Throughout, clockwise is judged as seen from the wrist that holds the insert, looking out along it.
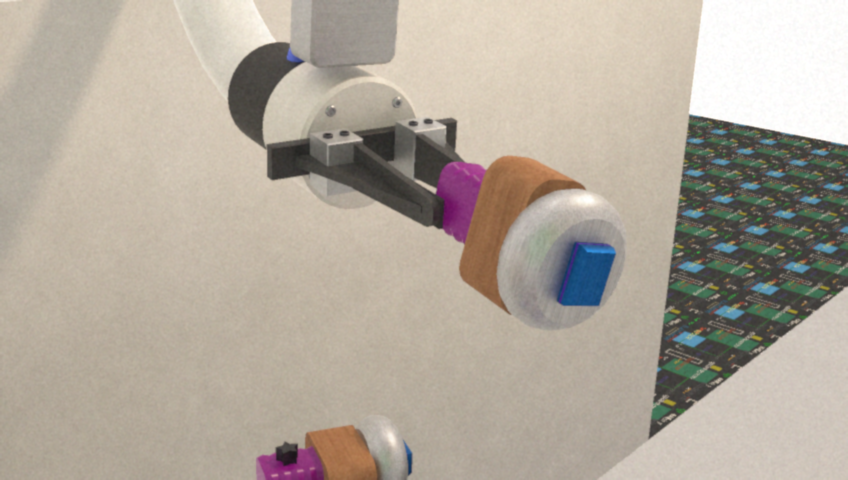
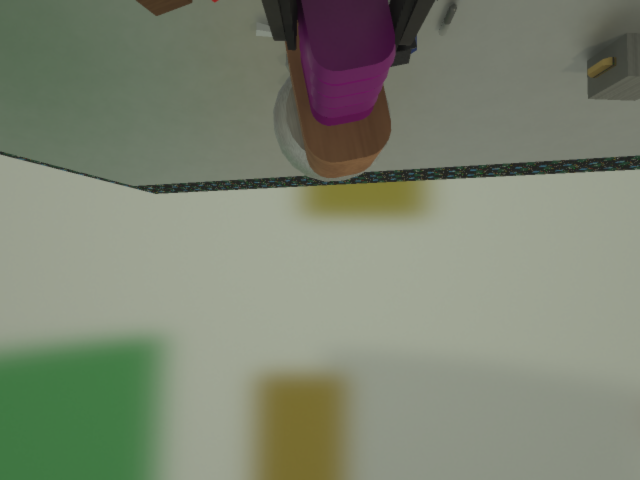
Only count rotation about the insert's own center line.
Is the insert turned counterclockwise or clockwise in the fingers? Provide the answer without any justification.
Counterclockwise
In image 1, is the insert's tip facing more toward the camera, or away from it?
Toward
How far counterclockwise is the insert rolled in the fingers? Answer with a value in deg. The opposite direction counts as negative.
+14
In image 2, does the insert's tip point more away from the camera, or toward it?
Away
